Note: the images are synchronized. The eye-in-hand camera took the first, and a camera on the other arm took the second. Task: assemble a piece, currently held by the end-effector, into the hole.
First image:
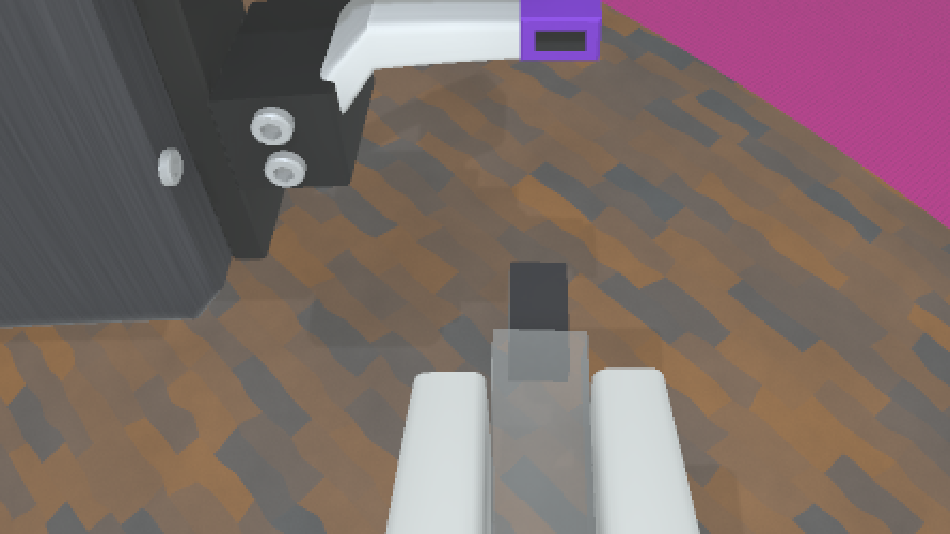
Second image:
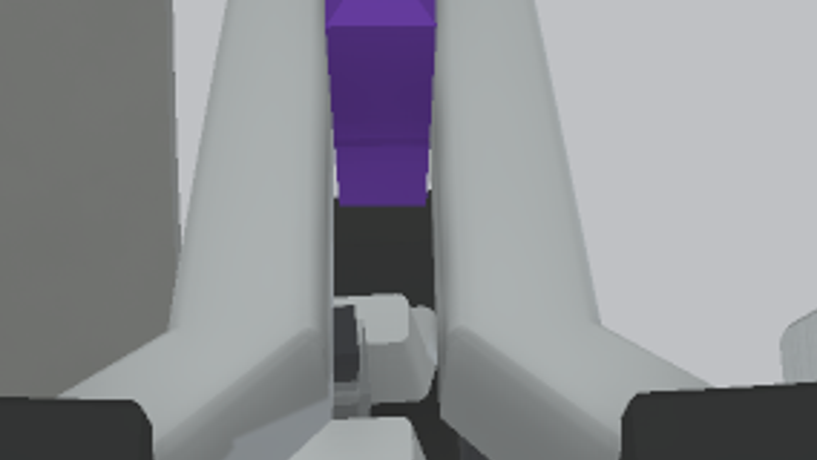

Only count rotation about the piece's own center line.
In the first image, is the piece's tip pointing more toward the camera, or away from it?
away
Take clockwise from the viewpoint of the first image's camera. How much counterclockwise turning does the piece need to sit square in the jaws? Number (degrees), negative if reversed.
+5
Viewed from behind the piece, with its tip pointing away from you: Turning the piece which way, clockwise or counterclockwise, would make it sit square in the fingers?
counterclockwise
